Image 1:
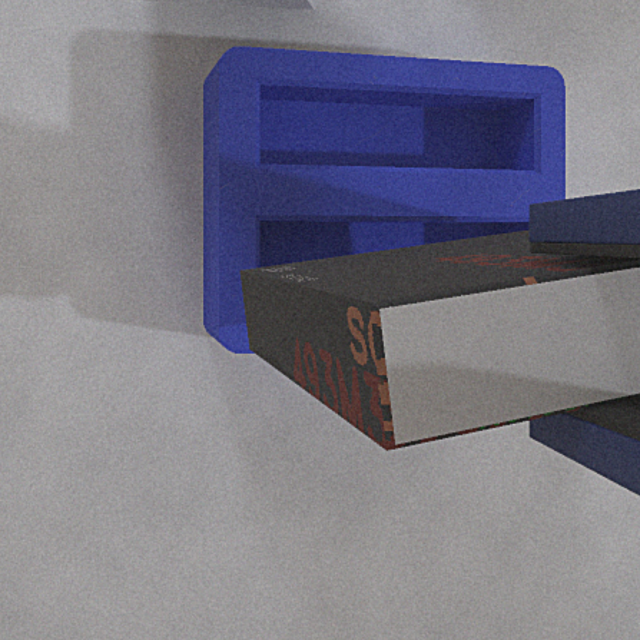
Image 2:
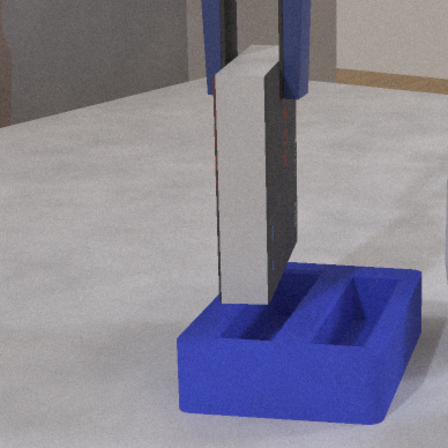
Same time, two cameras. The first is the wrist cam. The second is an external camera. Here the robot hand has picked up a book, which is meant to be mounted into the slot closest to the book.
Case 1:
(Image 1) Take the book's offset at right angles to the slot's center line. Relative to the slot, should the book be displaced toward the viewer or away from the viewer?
Away from the viewer
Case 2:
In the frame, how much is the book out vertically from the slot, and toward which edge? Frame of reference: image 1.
8.2 mm, toward the bottom edge
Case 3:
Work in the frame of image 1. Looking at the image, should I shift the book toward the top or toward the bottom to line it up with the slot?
Shift it toward the top of the image.
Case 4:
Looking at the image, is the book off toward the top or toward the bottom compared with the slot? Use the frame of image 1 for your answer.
It's off toward the bottom of the image.
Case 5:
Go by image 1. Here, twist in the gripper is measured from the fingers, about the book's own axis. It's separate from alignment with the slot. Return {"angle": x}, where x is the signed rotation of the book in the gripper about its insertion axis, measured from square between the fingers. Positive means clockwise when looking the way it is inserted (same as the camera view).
{"angle": -7}
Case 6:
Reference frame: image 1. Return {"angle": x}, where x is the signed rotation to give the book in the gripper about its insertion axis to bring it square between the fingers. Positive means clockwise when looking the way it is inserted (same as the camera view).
{"angle": 7}
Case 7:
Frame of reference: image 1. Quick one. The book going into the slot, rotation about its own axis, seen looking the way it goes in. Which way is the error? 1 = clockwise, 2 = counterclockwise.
2
